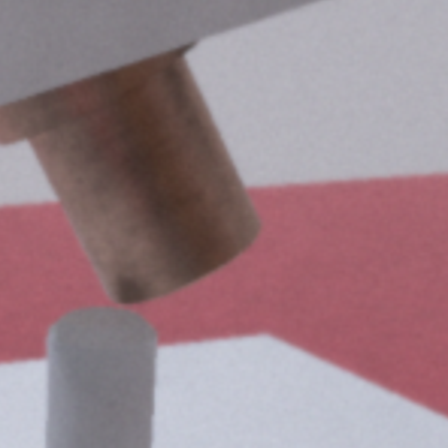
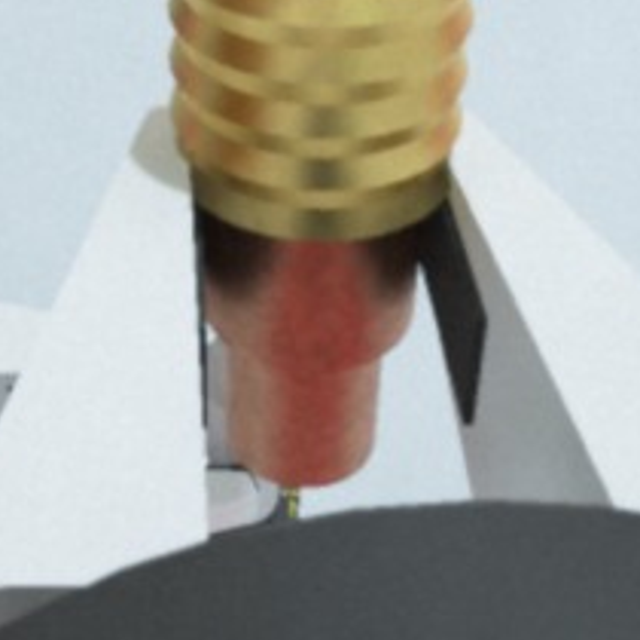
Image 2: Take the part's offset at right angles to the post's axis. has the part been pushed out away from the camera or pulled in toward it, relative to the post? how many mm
pulled in toward the camera, 7.3 mm
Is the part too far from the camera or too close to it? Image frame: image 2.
Too close to the camera, by 7.3 mm.
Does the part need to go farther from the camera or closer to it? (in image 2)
Farther from the camera, by 7.3 mm.
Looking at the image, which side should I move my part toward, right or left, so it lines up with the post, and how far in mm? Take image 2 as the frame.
Left, 6.1 mm
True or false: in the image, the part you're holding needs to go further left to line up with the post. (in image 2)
True
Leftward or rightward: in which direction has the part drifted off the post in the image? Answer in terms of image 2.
Rightward
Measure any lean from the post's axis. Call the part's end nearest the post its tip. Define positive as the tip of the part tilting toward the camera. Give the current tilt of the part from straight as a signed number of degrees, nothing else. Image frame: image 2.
28
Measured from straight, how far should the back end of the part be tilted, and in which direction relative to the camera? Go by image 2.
28°, toward the camera
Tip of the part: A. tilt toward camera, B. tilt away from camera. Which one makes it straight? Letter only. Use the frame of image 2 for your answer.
B
